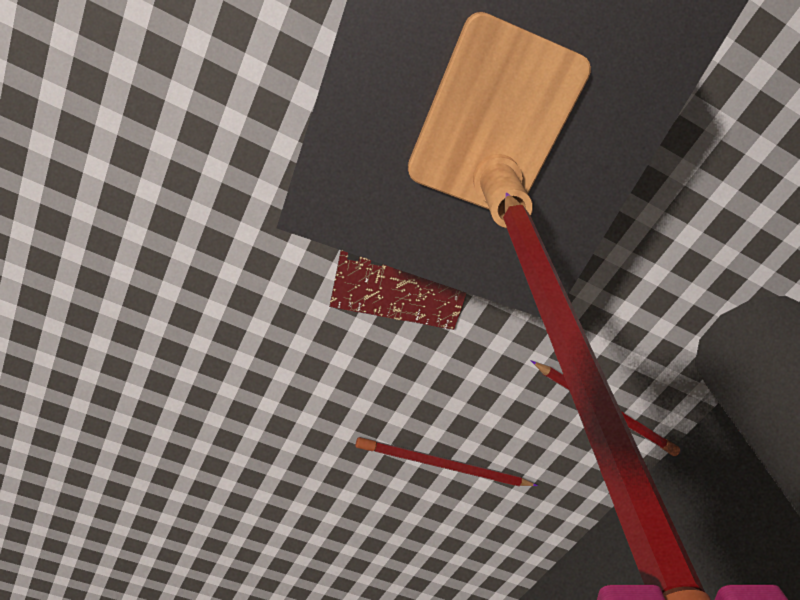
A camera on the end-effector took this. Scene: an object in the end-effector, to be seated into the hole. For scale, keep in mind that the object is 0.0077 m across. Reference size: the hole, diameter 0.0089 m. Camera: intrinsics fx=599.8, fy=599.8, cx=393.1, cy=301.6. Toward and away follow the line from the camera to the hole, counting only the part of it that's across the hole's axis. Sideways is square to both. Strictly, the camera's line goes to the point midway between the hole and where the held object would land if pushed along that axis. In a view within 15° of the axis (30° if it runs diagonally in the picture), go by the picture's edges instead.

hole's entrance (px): [511, 209]
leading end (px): [506, 193]
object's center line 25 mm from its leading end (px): [523, 234]
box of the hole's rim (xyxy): [497, 195, 525, 222]
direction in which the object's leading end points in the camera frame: [-0.04, -0.59, 0.80]
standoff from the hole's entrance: 1.1 mm
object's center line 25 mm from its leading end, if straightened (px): [522, 226]
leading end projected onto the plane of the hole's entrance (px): [506, 192]

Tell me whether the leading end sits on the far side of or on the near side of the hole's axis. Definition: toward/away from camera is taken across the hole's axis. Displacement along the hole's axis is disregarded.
near side

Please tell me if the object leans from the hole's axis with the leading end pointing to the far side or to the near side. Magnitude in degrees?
5.7 degrees to the near side

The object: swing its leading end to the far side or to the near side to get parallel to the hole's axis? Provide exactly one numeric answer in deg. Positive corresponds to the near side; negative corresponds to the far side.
-5.7
